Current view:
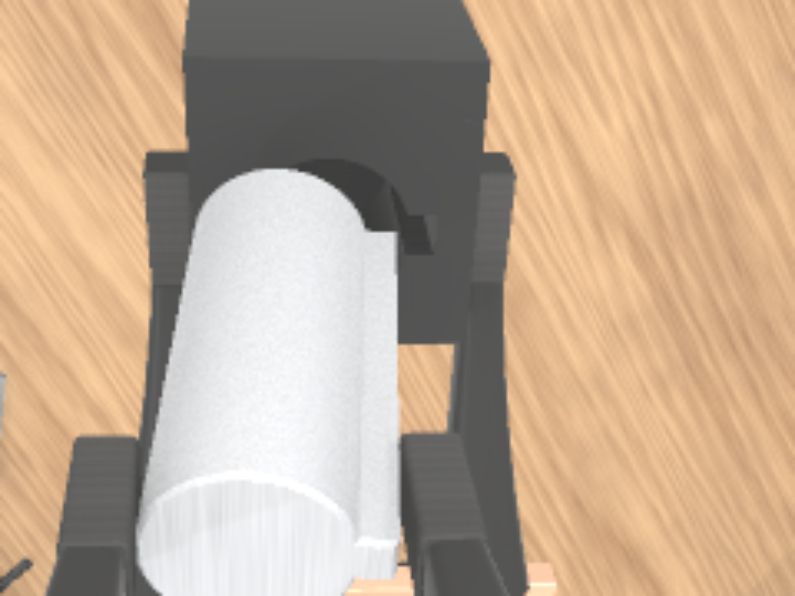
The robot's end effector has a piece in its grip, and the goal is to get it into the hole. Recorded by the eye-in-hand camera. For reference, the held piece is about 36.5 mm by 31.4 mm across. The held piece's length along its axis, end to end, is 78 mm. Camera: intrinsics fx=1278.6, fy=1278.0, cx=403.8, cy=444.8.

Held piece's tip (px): (281, 242)
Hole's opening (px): (328, 235)
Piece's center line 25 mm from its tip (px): (272, 325)
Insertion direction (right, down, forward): [-0.10, -0.58, 0.81]
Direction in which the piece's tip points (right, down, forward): [-0.01, -0.68, 0.74]
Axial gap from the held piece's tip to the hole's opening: 12.6 mm
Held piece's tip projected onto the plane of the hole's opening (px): (279, 212)
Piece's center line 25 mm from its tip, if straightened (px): (285, 309)

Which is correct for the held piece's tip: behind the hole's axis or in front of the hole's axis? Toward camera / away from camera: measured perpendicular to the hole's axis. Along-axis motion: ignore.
In front

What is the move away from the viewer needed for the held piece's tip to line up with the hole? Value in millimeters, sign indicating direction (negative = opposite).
5.6

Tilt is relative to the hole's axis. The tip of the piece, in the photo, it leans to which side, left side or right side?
right

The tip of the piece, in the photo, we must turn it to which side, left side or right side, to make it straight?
left

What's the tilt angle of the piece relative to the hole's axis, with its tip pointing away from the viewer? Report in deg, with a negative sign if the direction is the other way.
-7
